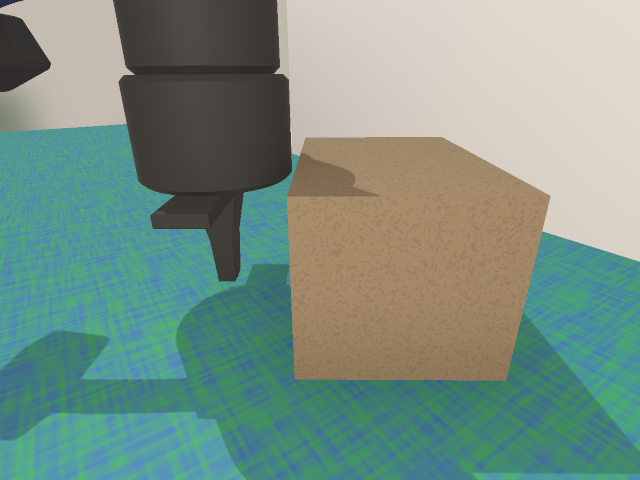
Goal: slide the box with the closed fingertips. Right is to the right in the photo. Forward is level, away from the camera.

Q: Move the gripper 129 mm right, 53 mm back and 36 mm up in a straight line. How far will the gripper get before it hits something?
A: About 6 mm
